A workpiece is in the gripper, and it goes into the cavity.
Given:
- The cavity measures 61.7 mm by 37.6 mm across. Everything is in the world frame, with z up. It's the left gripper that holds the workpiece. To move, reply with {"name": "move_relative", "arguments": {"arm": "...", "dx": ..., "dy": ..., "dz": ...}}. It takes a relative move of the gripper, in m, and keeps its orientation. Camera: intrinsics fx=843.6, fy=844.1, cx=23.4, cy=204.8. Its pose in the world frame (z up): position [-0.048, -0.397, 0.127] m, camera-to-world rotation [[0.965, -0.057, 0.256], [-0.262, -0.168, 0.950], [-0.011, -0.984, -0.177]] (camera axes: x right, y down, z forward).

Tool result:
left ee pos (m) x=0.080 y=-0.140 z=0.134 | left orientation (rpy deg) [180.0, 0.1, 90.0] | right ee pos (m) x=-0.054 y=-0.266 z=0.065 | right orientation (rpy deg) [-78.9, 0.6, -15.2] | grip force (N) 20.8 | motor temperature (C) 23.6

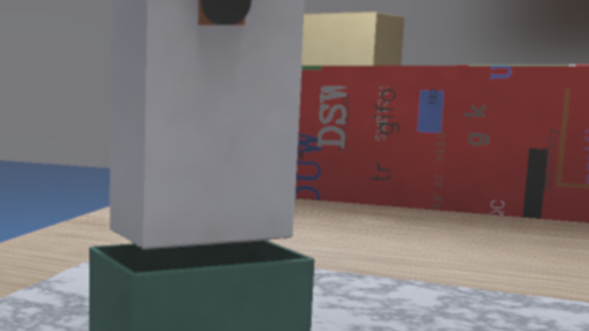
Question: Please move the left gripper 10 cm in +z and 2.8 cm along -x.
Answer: {"name": "move_relative", "arguments": {"arm": "left", "dx": -0.028, "dy": 0.000, "dz": 0.100}}
